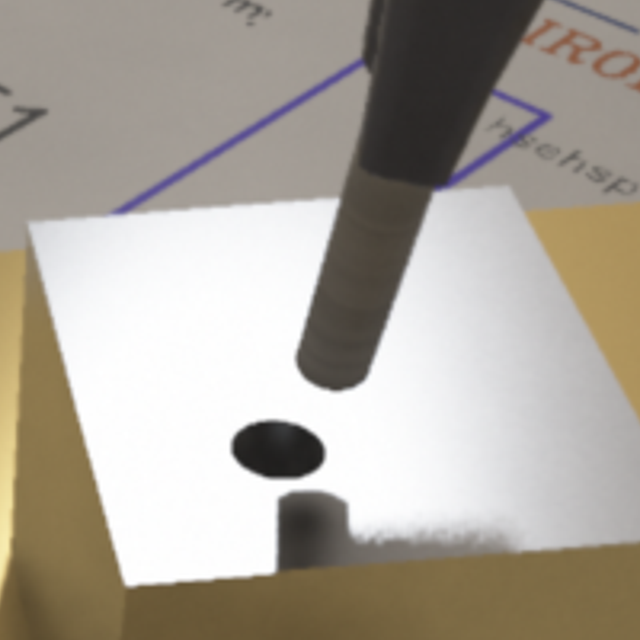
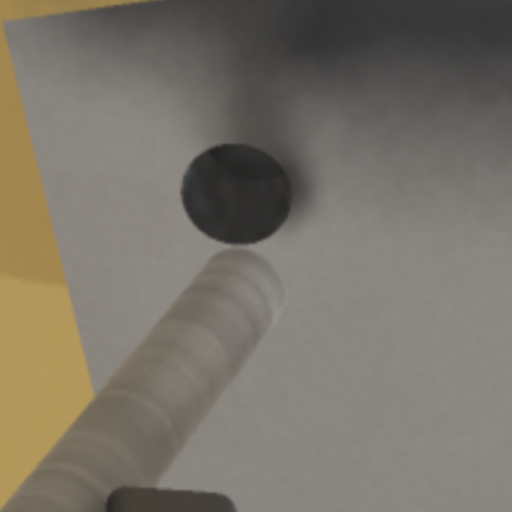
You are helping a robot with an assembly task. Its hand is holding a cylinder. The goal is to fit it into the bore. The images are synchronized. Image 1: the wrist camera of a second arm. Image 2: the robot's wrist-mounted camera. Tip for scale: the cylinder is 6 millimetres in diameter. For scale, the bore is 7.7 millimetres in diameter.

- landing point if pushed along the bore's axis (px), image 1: (317, 438)
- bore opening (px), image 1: (278, 449)
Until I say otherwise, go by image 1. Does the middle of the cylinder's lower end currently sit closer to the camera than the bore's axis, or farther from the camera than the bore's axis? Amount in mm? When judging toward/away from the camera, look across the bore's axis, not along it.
2.1 mm farther
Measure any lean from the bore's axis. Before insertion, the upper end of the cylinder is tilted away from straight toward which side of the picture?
Right
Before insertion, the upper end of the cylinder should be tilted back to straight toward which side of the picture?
Left
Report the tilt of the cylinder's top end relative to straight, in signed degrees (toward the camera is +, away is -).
+13°
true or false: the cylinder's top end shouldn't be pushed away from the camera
false
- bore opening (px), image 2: (236, 194)
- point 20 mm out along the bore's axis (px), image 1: (315, 236)
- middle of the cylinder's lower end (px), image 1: (332, 361)
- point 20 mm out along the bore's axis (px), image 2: (191, 336)
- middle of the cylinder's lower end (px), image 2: (244, 288)
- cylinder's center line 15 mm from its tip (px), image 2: (152, 406)
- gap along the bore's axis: 7.6 mm
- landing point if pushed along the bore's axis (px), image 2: (258, 237)
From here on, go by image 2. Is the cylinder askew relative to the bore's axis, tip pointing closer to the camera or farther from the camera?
closer
